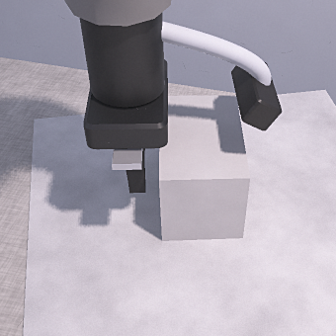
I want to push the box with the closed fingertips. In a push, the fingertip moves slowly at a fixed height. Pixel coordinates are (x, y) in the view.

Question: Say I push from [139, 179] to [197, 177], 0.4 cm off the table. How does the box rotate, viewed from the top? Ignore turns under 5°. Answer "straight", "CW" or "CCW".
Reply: CW

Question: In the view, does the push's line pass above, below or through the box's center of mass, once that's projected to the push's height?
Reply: Above it

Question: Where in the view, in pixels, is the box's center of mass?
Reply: [200, 165]
